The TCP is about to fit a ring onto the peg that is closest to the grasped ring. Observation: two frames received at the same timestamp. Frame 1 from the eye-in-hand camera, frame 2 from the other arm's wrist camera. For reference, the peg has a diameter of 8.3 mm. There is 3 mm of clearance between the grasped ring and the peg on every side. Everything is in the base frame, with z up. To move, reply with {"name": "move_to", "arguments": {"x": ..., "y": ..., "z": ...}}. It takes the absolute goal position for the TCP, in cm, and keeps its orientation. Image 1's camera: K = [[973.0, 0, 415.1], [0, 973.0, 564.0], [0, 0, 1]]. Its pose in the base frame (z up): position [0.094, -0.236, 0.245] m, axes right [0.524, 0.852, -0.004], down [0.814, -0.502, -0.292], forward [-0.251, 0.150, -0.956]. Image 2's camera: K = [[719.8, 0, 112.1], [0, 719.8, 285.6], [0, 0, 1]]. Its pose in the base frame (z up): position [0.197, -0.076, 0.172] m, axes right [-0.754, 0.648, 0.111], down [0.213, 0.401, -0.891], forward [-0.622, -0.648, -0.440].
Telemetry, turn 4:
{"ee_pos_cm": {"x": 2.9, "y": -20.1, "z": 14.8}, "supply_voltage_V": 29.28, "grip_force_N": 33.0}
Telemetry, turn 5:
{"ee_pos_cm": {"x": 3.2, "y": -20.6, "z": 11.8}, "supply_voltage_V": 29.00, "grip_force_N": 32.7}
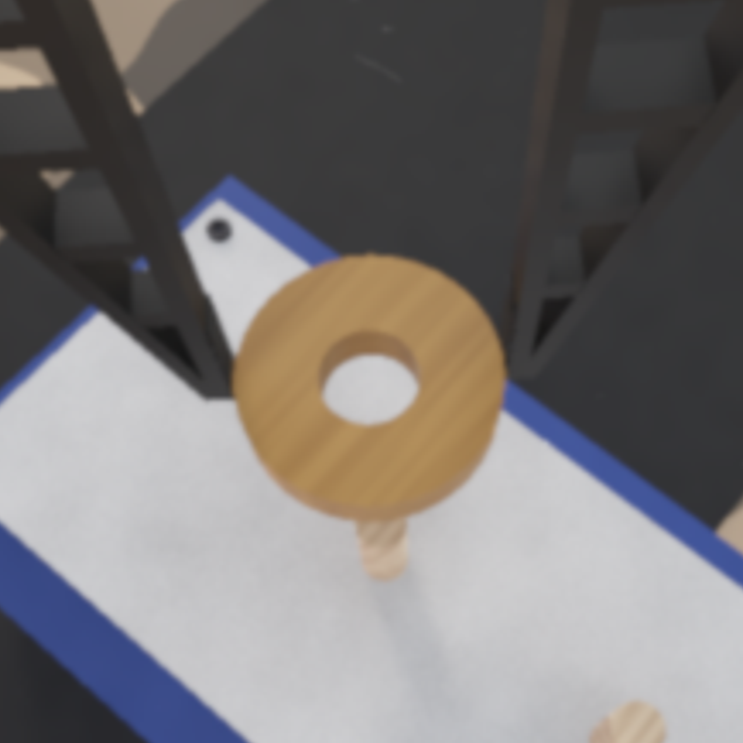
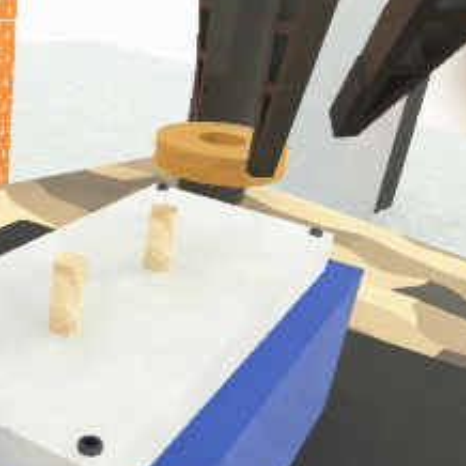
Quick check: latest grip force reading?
32.7 N

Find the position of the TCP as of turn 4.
{"x": 2.9, "y": -20.1, "z": 14.8}

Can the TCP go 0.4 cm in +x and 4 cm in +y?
{"name": "move_to", "arguments": {"x": 3.6, "y": -16.6, "z": 11.8}}
